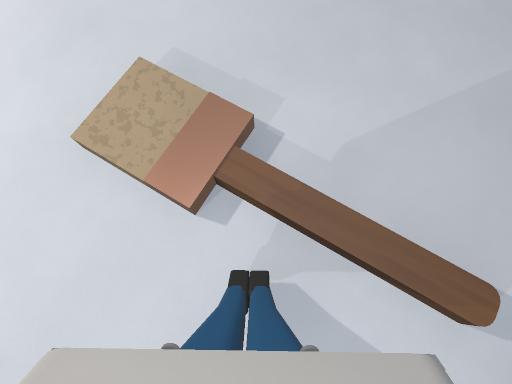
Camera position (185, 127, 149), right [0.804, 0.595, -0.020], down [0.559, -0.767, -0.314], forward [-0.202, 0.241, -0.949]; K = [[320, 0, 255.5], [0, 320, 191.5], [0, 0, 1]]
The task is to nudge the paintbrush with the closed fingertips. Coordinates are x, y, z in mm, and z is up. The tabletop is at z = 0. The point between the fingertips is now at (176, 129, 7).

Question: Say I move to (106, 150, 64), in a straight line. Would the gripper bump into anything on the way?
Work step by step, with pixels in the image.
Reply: Path of the gripper's tip: (249, 280) to (107, 82)
Height above the table: 7 mm to 64 mm
Nothing is in the way.
Answer: No

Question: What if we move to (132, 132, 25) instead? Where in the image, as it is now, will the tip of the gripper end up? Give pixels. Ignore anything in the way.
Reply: (166, 205)
